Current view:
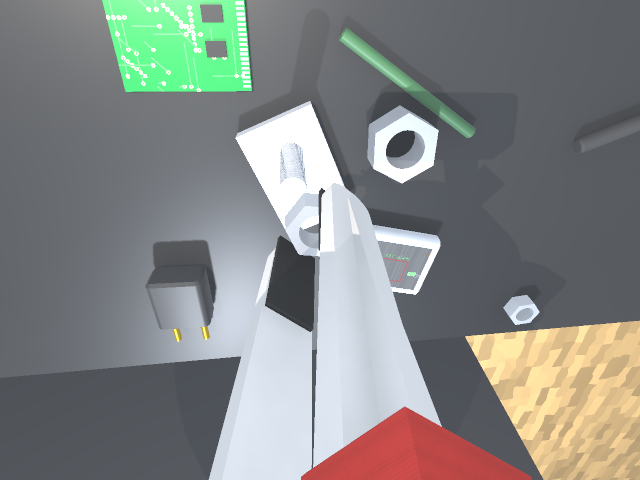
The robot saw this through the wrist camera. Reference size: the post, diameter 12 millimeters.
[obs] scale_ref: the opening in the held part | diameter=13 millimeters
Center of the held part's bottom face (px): (316, 217)
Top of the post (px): (293, 190)
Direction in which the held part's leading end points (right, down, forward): [-0.08, -0.53, 0.84]
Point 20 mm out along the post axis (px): (294, 212)
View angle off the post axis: 25°
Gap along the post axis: 25 mm
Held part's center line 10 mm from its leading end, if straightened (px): (318, 232)
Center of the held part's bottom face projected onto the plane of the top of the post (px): (311, 189)
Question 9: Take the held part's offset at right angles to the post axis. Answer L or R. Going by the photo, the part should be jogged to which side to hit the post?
L
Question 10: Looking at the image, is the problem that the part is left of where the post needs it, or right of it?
It's right of it.
